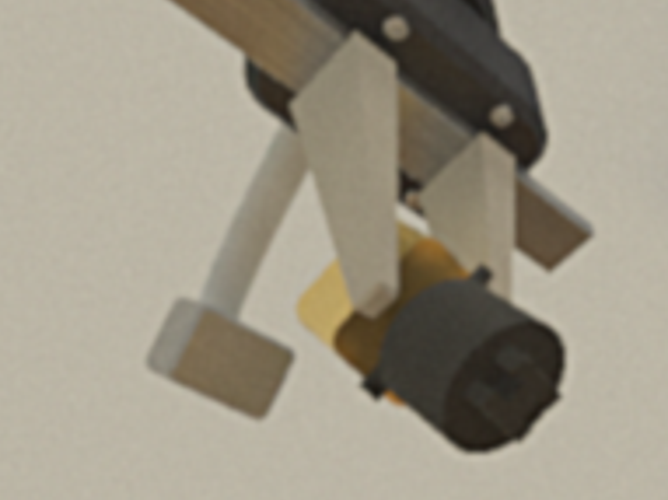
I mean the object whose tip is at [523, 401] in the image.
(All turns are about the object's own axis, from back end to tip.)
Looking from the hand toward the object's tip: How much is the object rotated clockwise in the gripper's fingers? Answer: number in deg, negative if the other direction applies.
-12

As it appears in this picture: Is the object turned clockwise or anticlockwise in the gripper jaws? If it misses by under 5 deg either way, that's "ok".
clockwise

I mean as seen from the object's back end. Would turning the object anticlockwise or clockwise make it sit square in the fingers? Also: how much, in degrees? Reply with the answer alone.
12 deg clockwise

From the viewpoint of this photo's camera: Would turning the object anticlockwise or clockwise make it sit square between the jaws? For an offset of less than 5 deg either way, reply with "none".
anticlockwise
